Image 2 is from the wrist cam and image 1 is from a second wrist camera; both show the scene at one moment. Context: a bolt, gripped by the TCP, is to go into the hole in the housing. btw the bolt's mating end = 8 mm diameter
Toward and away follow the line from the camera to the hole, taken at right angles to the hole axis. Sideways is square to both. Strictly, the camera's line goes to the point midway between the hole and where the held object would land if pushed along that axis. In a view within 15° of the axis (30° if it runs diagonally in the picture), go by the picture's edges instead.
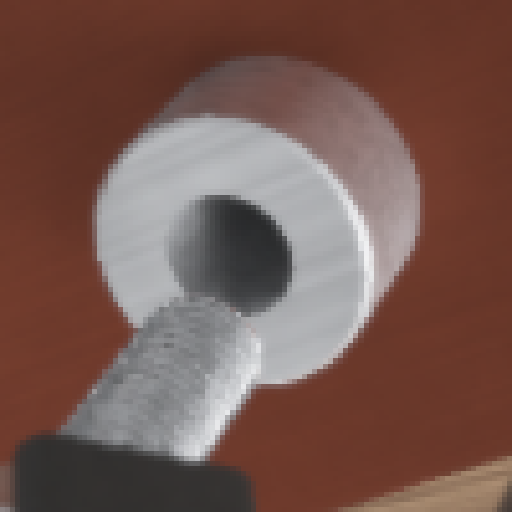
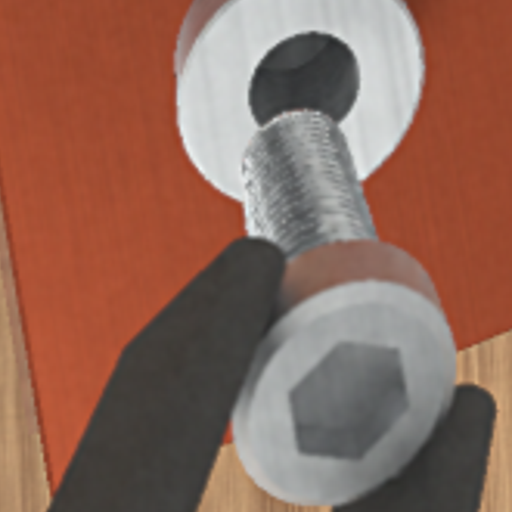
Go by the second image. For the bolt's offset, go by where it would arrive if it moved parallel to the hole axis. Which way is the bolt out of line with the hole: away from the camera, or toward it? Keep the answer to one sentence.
It is out of line away from the camera.
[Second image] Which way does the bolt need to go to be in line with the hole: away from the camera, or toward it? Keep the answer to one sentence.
It needs to go toward the camera.
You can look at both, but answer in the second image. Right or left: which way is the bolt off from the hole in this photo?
It's off to the left.
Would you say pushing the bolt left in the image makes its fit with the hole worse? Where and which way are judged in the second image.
Yes
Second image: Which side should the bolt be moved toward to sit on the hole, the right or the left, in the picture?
right
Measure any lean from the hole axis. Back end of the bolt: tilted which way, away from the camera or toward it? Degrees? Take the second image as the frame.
Away from the camera, 3°
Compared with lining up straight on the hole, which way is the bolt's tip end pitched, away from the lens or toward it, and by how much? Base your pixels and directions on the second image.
Toward the lens, 3°
